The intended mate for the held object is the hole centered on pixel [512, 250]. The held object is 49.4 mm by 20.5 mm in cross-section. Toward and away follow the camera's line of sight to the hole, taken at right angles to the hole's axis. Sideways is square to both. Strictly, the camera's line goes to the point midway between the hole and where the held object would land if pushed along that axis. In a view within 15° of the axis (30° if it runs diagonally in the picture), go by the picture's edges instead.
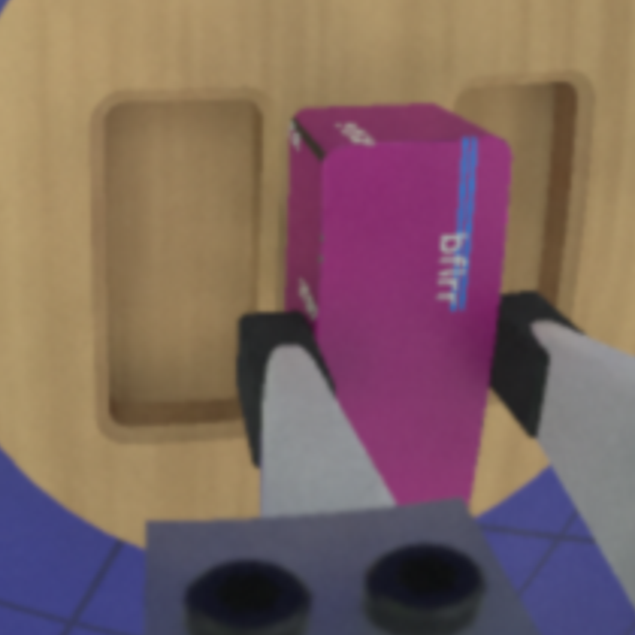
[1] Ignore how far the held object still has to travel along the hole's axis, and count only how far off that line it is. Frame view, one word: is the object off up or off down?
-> down
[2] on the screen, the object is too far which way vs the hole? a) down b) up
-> a
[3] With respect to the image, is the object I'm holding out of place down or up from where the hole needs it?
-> down
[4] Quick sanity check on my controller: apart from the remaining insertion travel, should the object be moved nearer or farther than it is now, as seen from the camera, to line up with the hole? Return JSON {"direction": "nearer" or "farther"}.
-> {"direction": "farther"}
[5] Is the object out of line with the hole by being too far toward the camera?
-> Yes
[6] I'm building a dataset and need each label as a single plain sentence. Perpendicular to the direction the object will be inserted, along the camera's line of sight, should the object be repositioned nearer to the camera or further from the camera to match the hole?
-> It should be repositioned further from the camera.
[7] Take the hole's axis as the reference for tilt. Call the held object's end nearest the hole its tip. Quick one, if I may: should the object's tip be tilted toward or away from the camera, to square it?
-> Toward
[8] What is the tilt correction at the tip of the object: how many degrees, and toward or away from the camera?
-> 4.0° toward the camera
